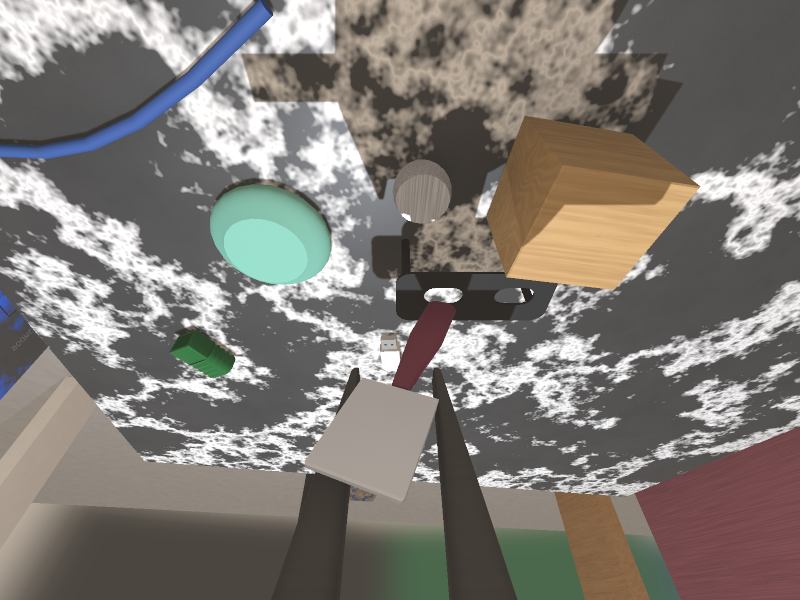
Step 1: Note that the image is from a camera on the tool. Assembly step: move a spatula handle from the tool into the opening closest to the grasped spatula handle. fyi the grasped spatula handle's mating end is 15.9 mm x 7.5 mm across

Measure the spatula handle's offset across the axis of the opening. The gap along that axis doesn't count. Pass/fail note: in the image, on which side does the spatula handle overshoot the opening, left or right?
Left
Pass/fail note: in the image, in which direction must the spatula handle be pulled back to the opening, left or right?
Right
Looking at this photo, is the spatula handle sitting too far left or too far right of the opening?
It's sitting too far left.
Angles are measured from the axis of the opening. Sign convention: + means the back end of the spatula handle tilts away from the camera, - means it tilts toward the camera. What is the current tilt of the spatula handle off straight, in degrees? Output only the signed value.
-22.9
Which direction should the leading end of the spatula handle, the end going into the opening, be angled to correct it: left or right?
left
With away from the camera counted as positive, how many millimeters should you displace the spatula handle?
-5.0 mm
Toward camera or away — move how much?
5.0 mm toward the camera.
